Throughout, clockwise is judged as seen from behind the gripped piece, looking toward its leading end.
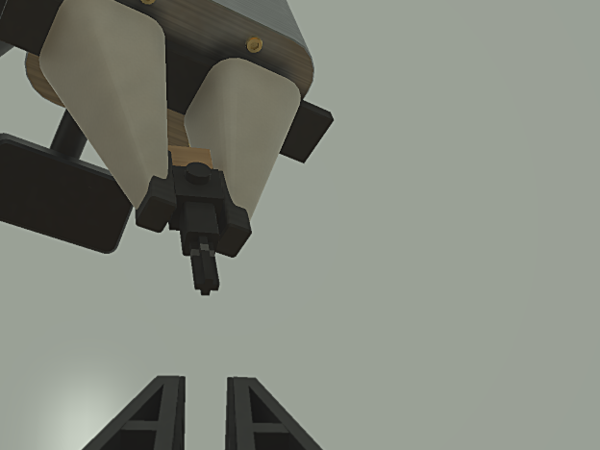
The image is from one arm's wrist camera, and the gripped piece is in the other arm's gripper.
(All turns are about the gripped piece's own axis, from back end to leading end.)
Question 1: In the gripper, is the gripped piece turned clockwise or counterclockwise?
clockwise
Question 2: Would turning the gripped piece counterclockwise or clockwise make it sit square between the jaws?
counterclockwise
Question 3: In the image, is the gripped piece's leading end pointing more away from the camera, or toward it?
toward
